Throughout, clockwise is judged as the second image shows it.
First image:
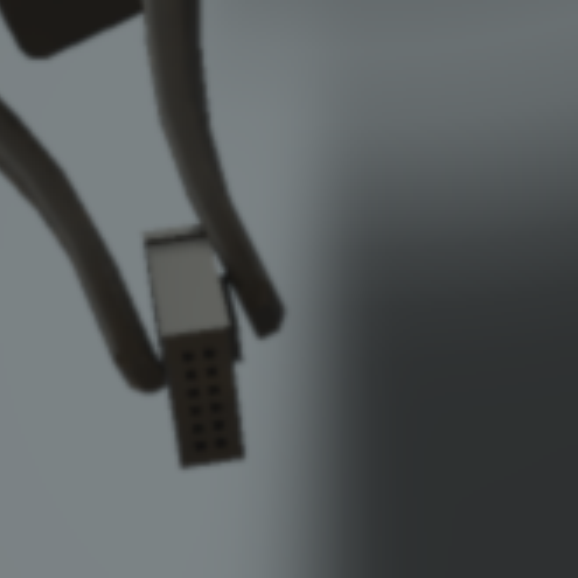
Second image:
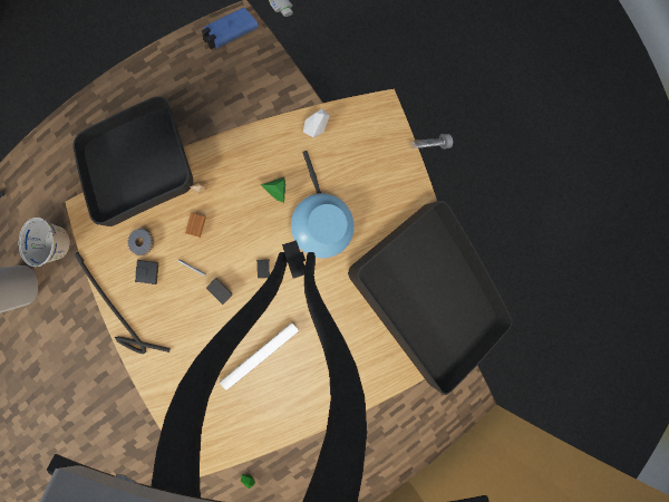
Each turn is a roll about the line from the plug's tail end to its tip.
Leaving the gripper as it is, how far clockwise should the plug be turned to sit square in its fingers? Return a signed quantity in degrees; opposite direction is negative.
17.6
